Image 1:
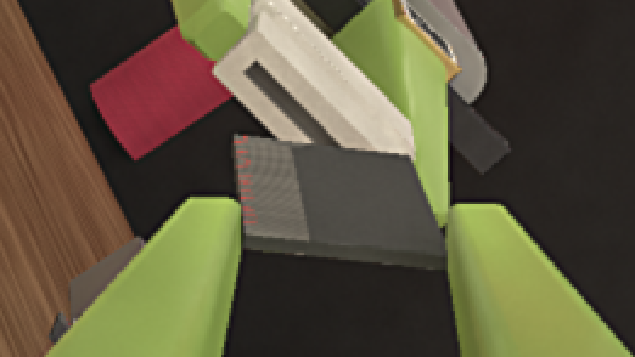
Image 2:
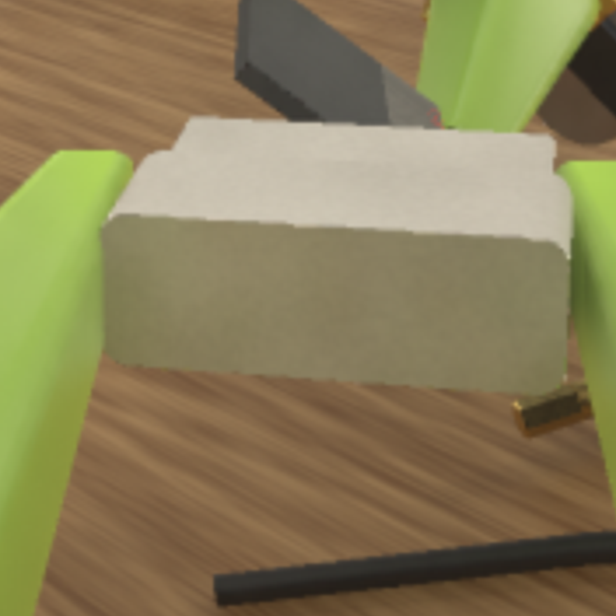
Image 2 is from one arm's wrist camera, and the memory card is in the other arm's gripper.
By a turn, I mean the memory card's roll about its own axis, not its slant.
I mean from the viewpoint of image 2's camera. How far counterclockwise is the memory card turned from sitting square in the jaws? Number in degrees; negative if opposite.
8.3

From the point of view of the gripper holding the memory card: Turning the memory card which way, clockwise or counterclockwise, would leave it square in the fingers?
Counterclockwise
